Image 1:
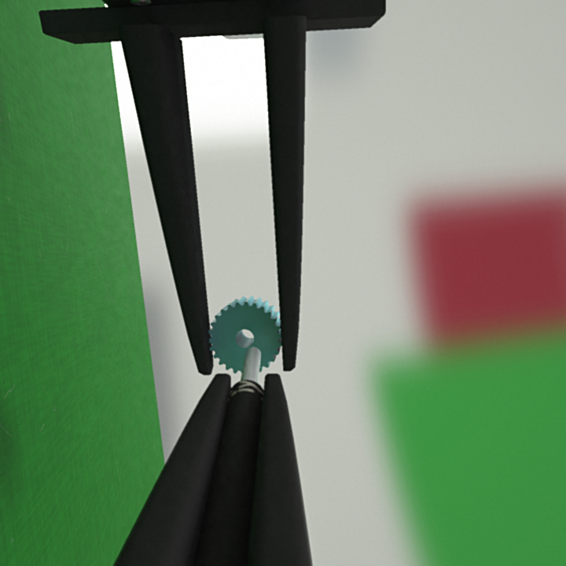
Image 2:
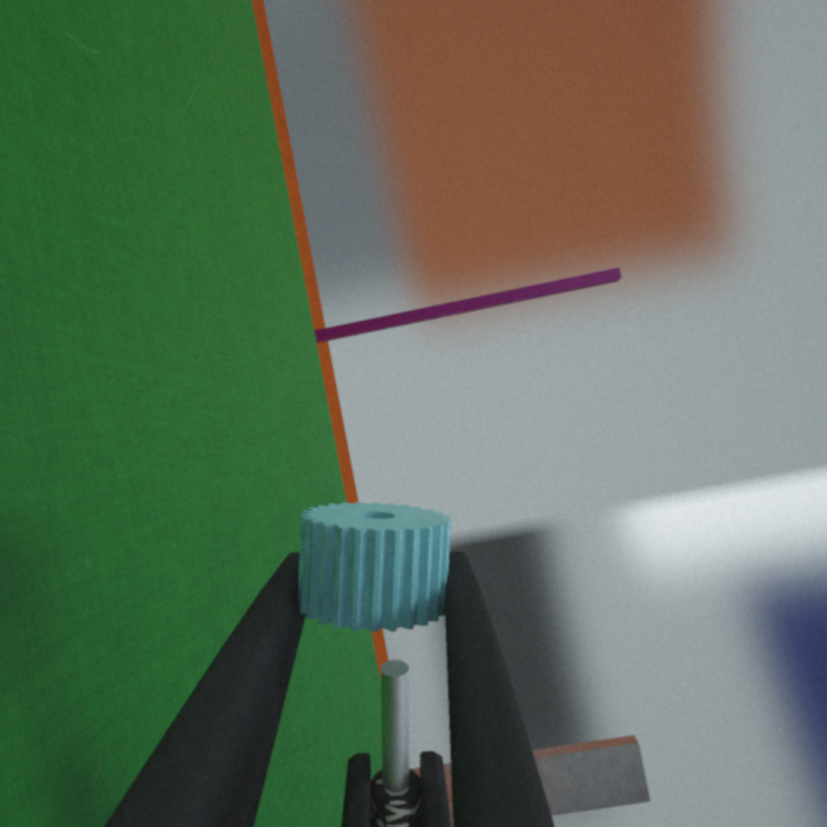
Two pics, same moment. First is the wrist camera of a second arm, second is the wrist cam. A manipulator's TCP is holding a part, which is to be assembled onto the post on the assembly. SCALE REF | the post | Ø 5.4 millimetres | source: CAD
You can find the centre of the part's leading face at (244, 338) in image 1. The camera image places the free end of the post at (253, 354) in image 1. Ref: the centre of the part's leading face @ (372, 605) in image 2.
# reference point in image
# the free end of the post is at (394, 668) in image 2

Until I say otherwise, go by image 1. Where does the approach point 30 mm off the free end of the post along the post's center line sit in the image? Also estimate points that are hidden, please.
(258, 321)
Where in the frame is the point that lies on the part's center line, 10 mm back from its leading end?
(248, 333)
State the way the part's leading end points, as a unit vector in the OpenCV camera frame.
[-0.06, 0.09, -0.99]
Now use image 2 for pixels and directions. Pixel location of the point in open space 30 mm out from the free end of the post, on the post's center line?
(393, 523)
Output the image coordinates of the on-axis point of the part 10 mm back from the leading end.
(374, 552)
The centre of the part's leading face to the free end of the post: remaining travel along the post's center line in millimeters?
13 mm
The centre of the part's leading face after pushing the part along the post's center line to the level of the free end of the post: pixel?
(373, 667)
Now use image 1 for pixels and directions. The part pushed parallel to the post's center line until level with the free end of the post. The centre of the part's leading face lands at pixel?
(241, 354)
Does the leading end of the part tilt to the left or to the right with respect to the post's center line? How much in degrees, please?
5° left
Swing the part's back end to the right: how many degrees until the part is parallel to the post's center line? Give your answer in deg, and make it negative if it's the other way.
-5
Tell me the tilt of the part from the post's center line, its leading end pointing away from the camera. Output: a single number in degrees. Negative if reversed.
-11
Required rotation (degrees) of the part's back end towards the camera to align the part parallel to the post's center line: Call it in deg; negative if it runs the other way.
11
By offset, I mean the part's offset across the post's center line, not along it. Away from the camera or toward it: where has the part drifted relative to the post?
Away from it
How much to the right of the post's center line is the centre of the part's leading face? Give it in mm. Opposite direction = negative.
-4
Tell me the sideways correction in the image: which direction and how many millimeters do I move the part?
Right, 4 mm
